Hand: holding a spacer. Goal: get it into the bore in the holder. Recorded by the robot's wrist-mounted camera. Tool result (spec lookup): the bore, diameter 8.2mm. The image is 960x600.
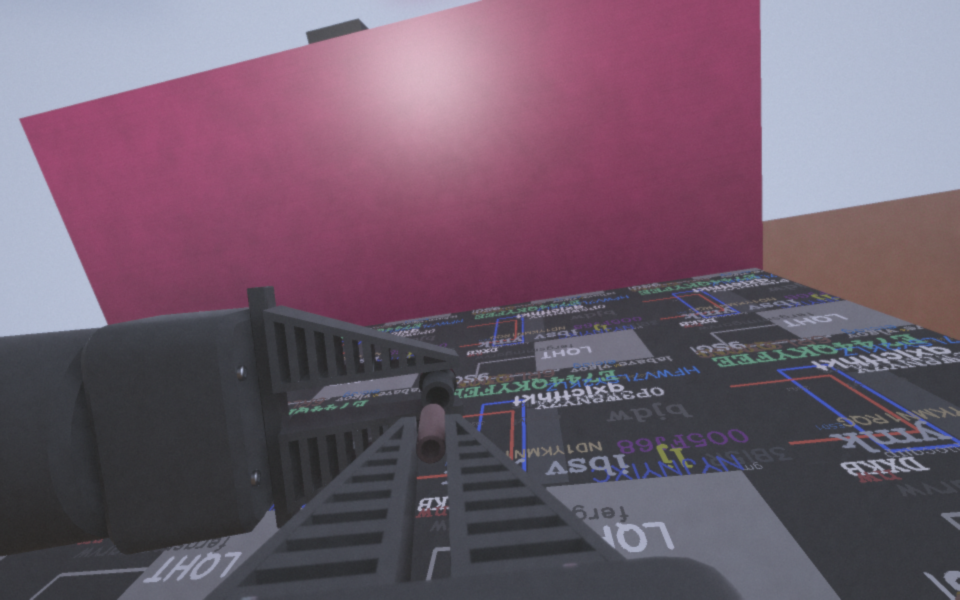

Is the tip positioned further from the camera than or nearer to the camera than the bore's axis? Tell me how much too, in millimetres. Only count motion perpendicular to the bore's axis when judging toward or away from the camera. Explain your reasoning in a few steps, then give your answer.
Tip at [432, 415], bore at [437, 398]
Gap along the axis ≈ 8.7 mm
Pushed straight in, it lands at [433, 406]
Its miss has a component of 8.8 px further from the camera
Scale that way ≈ 2.83 px/mm
Offset = 8.8 / 2.83 = 3.1 mm
Answer: 3.1 mm further
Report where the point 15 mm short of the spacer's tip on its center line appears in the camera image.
[431, 433]
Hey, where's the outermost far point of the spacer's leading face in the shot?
[432, 427]
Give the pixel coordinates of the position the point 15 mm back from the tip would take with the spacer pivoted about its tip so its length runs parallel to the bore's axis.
[432, 434]
